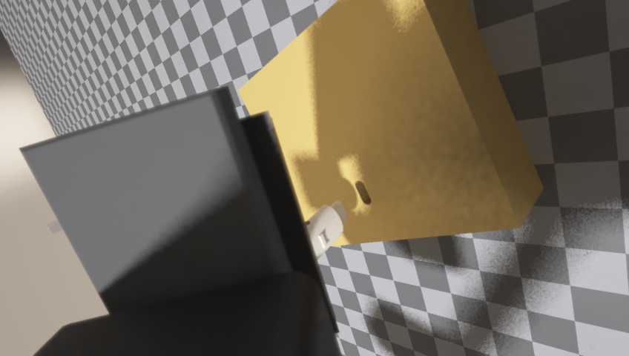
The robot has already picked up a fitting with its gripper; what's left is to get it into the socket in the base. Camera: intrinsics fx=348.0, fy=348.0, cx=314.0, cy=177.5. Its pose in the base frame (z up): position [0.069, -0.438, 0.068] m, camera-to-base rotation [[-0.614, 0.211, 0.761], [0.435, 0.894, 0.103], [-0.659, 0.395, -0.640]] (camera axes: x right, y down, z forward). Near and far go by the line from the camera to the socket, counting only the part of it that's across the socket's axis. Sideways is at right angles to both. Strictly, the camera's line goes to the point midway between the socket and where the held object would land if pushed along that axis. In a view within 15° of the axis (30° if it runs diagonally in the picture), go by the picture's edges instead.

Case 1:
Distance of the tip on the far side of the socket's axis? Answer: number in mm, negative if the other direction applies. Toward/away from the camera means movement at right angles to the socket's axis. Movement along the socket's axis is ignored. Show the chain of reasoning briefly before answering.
Tip at (341, 210), socket at (363, 192)
Gap along the axis ≈ 8.8 mm
Pushed straight in, it lands at (357, 198)
Its miss has a component of 7.7 px away from the camera
Scale that way ≈ 2.1 px/mm
Offset = 7.7 / 2.1 = 3.7 mm
Answer: 3.7
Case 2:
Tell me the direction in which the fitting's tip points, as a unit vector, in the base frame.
[0.00, -0.12, -0.99]
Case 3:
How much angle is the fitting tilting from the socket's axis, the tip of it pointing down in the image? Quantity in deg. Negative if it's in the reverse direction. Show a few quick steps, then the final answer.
Tip at (341, 210)
10 mm back along its center line: (323, 228)
If it were straight, that would be at (321, 225)
The difference has a component of 3.9 px down in the image
At about 3.32 px/mm, that's 3.9 / 3.32 = 1.2 mm
Its rear end leans asin(1.2 / 10) = 7° that way, so its tip points up in the image
Answer: -7
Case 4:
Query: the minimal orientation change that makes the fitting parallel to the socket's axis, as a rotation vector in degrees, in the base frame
[7, 0, 0]
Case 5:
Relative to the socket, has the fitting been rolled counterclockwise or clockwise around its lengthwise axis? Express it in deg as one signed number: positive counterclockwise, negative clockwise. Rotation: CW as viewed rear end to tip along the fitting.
-14
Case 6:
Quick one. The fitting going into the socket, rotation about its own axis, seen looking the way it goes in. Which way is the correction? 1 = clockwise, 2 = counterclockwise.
2
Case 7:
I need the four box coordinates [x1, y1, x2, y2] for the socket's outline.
[355, 180, 371, 204]
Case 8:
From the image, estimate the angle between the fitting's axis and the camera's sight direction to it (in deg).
52 degrees
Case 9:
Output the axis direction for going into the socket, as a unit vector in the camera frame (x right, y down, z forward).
[0.66, -0.39, 0.64]
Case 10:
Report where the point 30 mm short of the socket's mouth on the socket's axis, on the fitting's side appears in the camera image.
(300, 238)
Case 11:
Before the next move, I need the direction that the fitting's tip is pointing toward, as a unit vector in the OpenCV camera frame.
[0.60, -0.50, 0.62]
